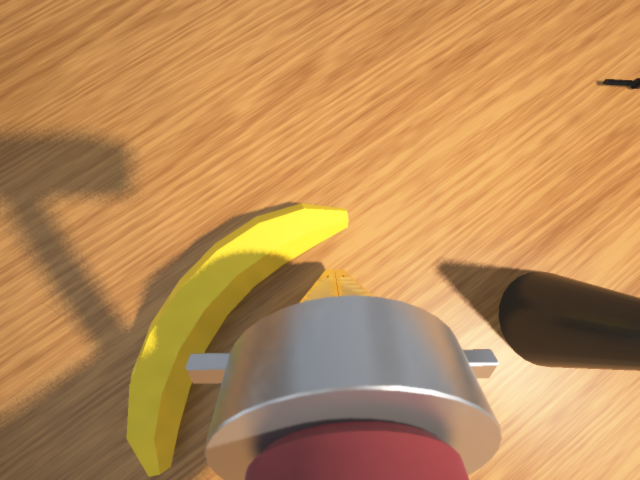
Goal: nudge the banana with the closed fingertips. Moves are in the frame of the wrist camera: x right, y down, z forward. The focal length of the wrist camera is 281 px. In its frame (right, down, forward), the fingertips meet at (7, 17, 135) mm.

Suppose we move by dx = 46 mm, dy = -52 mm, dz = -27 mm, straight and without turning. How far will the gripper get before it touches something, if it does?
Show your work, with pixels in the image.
Path of the gripper's tip: (334, 276) to (458, 149)
Height above the table: 11 mm to 46 mm
Nothing is in the way.
Answer: All the way

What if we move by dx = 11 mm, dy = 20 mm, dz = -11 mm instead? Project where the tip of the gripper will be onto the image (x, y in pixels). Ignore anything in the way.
(360, 324)
